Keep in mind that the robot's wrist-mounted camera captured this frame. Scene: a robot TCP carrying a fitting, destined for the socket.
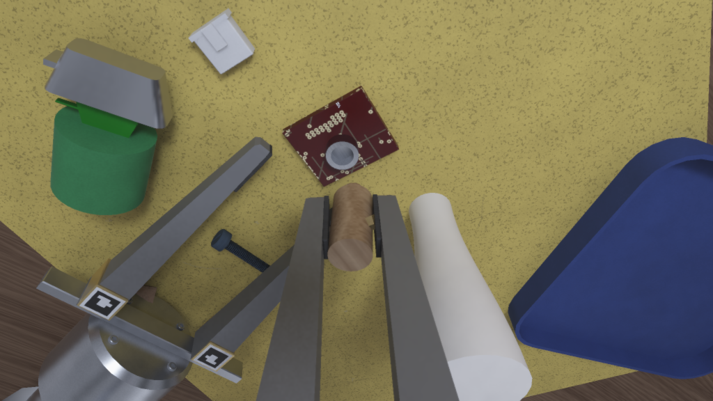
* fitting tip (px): (353, 191)
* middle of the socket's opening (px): (342, 155)
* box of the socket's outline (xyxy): [330, 146, 353, 165]
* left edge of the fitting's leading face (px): (342, 191)
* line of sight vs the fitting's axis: 36.6°
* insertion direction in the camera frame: [-0.02, -0.60, 0.80]
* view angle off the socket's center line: 32.1°
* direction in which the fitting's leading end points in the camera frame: [0.03, -0.61, 0.80]
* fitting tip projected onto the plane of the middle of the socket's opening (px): (352, 160)
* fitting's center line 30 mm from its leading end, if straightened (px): (355, 240)

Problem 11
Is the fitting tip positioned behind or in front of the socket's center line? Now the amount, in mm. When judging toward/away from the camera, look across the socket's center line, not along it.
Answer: behind, 2.4 mm

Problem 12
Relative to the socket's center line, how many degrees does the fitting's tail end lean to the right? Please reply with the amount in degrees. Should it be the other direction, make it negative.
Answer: -3.0

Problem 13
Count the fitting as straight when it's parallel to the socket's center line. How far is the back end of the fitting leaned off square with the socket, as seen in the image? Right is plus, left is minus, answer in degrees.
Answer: -3.0°
